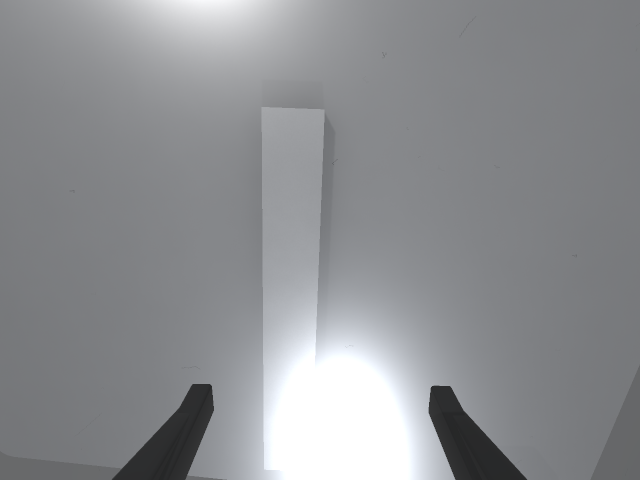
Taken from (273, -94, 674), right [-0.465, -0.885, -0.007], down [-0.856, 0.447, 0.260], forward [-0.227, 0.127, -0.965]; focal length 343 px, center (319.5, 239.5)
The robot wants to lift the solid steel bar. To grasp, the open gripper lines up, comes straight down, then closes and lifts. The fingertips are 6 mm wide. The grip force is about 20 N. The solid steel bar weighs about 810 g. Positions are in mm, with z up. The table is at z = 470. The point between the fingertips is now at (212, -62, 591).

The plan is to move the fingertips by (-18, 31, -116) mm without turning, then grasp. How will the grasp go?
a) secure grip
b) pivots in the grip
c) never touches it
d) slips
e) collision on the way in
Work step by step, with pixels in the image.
Open fingertips: (243, 308) and (339, 309)
Their height above the table: 6 mm
Way in: clear.
The fingers overlap it by 8 mm from their tips.
Width at the pads: 32 mm
Once gripped, the pads press on it head-on.
Weight: about 810 g
Center of mass: (290, 311), 2 mm horizontally from the middle of where it's gripped
The pads can hold that.
Answer: a

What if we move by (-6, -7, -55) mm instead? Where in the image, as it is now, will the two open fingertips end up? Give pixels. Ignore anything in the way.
(272, 313) and (411, 314)

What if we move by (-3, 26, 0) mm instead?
(143, 438) and (350, 440)

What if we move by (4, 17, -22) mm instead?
(184, 363) and (360, 364)

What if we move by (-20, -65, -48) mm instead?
(409, 288) and (558, 289)

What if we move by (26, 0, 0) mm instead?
(161, 323) and (390, 325)

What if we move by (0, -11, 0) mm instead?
(247, 381) and (465, 383)

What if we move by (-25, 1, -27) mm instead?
(270, 398) and (432, 399)
